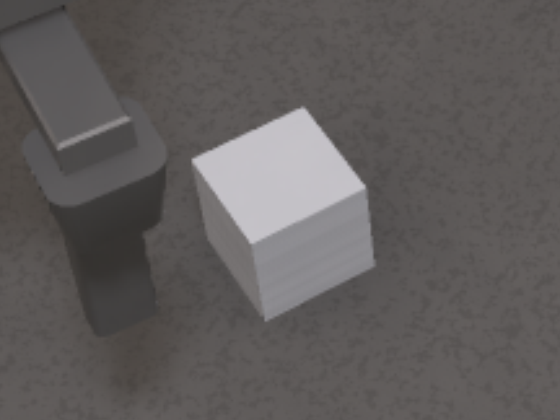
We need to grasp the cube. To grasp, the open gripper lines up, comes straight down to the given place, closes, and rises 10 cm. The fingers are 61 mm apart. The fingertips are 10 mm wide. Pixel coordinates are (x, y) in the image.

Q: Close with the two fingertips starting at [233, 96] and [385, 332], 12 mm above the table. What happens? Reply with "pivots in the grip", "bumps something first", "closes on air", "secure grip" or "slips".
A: secure grip
